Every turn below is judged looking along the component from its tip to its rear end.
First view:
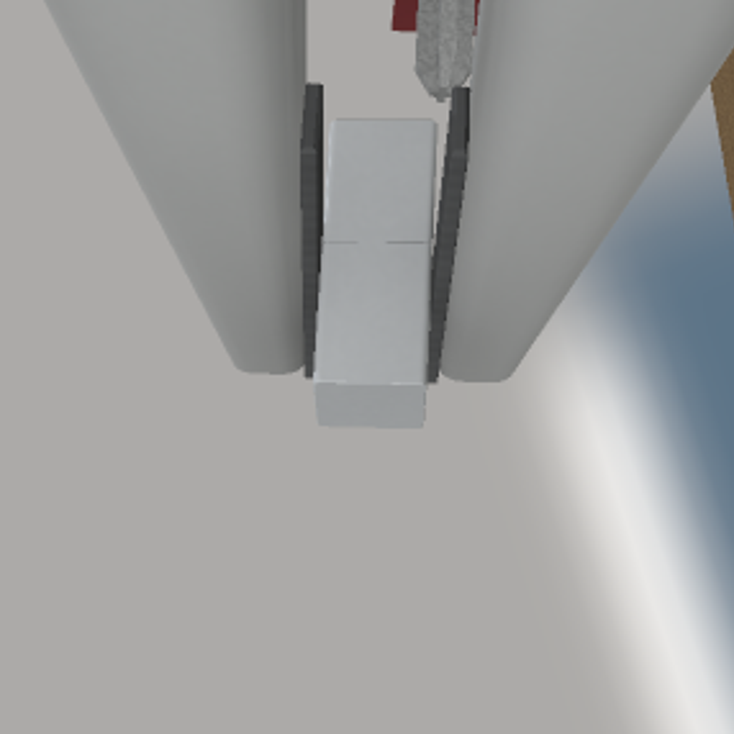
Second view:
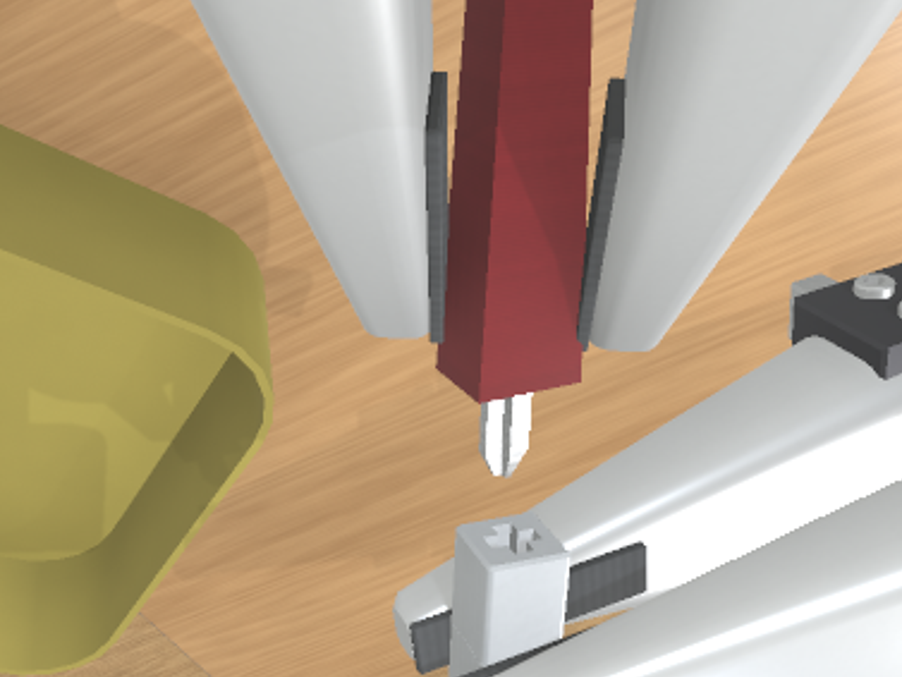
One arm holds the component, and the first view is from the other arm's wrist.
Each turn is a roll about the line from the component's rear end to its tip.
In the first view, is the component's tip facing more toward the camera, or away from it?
Toward
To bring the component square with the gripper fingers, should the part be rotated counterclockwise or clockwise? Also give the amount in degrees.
31° counterclockwise
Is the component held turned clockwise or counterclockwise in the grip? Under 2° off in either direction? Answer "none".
Clockwise
